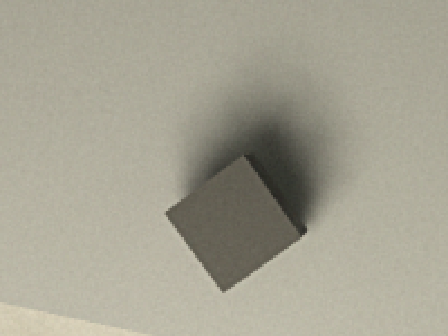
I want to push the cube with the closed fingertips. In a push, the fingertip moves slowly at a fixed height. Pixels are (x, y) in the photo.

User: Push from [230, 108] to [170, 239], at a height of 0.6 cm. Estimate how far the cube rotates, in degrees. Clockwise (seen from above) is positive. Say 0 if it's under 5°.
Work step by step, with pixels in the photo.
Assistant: In the photo, it goes mostly down.
The center of mass is at [238, 221].
The push's line passes left of the center of mass.
Pushing down, left of the center of mass, turns it counterclockwise.
Answer: -52
